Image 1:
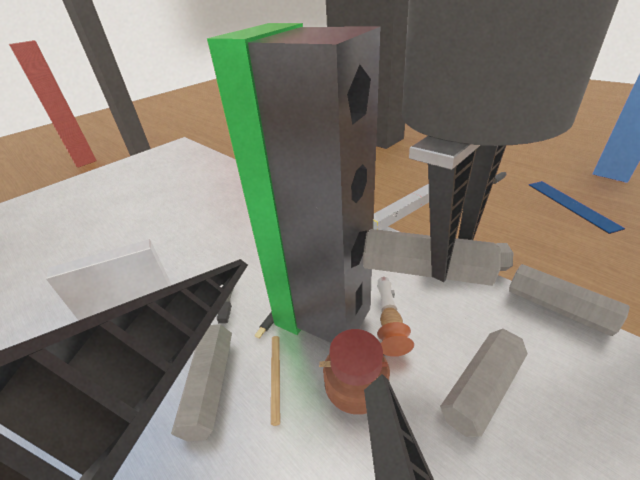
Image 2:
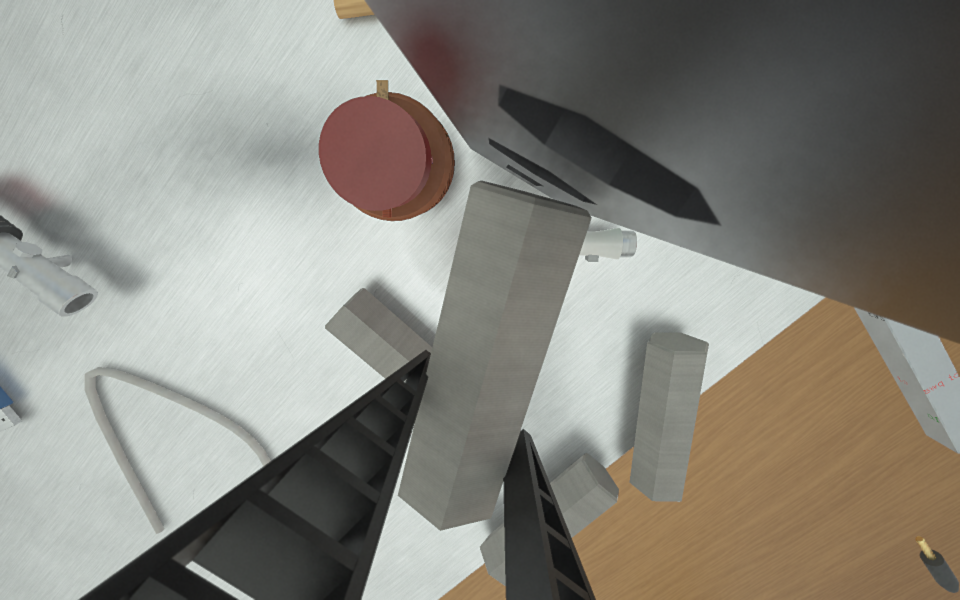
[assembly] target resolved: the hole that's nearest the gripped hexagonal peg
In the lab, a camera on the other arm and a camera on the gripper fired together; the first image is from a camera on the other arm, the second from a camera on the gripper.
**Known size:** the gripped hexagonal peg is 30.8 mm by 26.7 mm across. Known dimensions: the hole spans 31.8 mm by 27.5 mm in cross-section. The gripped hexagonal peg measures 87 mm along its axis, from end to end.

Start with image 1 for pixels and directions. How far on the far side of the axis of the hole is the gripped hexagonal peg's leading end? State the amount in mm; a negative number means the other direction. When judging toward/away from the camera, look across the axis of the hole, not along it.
-1.3
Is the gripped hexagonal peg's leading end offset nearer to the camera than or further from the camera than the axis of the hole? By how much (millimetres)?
nearer, 1.3 mm
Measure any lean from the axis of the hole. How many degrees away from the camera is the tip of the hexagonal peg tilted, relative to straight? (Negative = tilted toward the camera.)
-13°
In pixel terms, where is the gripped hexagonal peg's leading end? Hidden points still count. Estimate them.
(366, 247)
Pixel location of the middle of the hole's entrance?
(359, 248)
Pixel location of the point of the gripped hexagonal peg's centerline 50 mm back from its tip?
(437, 256)
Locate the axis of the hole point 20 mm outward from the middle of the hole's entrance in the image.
(384, 256)
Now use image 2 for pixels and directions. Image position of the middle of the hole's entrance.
(540, 172)
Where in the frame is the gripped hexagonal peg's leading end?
(530, 194)
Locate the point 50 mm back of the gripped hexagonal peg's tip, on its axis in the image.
(477, 381)
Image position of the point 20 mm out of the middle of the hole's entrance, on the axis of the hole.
(496, 247)
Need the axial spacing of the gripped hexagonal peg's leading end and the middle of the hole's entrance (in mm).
5.3 mm
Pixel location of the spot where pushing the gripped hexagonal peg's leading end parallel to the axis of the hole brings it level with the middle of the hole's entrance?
(543, 173)
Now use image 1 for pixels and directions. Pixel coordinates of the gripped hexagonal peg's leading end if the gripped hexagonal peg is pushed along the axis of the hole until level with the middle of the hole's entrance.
(359, 246)
